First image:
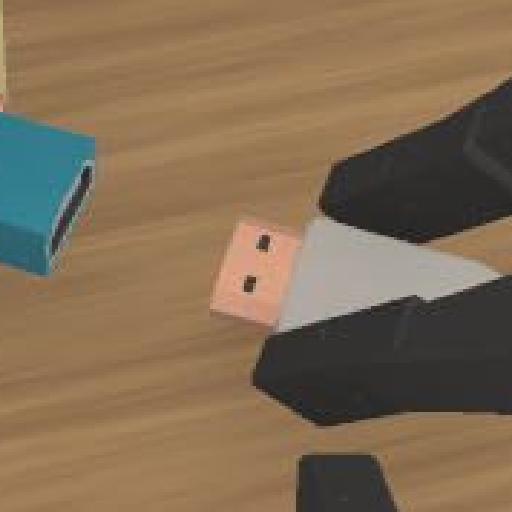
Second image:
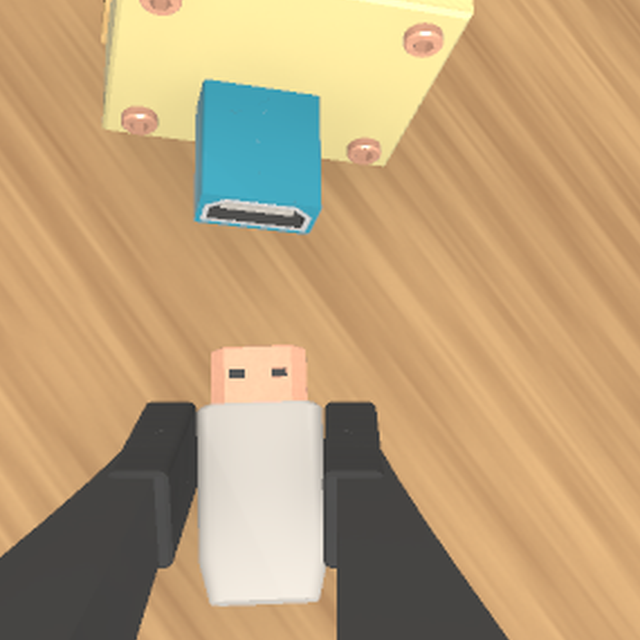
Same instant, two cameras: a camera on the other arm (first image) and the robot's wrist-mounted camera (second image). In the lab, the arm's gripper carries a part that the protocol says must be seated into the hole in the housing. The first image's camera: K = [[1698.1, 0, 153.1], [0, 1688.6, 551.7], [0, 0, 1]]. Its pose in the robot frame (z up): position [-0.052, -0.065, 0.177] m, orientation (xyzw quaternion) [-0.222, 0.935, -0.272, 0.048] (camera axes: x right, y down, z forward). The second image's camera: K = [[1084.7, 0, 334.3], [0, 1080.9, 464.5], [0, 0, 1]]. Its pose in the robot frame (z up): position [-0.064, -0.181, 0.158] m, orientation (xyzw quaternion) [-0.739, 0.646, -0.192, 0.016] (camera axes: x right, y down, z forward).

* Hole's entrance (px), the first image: (71, 207)
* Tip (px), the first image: (224, 262)
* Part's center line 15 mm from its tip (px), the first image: (336, 294)
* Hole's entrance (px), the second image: (257, 214)
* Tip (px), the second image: (258, 350)
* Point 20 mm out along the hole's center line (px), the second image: (257, 337)
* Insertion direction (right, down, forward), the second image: [-0.02, -0.96, 0.28]
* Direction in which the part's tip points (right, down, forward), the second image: [-0.04, -0.97, 0.23]
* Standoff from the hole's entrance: 20.9 mm
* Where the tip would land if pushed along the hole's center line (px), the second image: (258, 224)
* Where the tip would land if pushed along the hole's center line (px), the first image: (73, 218)

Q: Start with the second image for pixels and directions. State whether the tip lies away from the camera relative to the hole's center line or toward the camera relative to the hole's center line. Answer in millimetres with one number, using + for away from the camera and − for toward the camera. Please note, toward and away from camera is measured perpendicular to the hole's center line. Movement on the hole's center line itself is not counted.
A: 2.9

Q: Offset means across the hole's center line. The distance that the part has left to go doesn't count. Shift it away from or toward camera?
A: Toward

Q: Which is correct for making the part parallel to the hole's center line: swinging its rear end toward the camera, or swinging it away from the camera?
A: Toward

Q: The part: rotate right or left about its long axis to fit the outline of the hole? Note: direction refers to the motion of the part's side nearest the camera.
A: Right

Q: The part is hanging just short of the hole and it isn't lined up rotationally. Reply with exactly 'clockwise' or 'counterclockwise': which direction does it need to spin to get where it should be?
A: clockwise

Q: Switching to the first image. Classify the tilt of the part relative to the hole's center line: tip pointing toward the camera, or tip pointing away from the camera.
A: Toward
